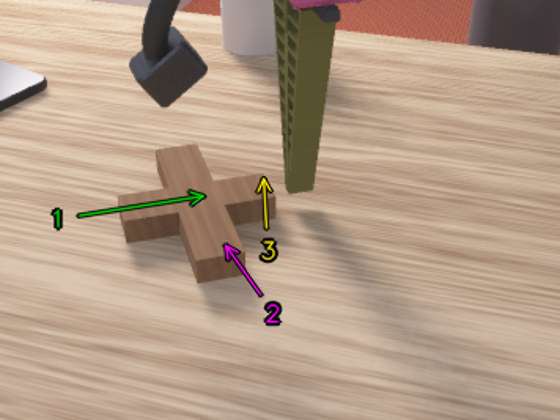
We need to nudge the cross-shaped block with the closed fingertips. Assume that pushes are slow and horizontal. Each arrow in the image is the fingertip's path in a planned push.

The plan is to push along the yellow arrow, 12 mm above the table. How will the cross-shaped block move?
It slides, and turns counterclockwise by about 30° (seen from above).
